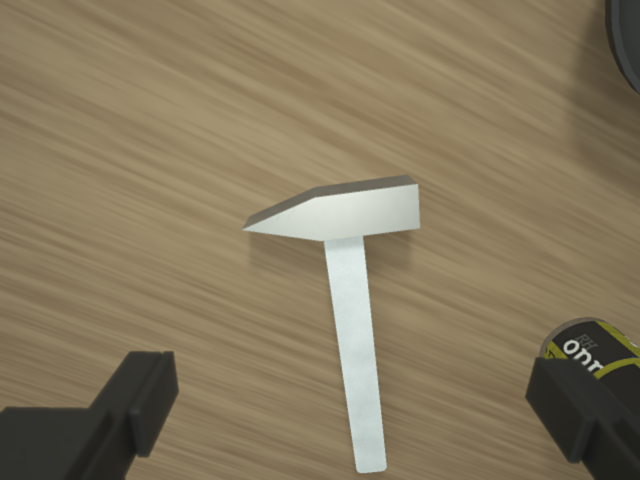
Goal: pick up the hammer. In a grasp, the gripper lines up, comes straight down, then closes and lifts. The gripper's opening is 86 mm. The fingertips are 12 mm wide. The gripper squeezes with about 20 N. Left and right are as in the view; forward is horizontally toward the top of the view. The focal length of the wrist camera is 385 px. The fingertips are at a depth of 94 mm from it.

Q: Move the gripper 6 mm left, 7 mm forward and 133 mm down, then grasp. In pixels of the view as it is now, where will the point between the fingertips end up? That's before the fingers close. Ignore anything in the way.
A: (323, 201)

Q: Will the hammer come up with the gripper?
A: No
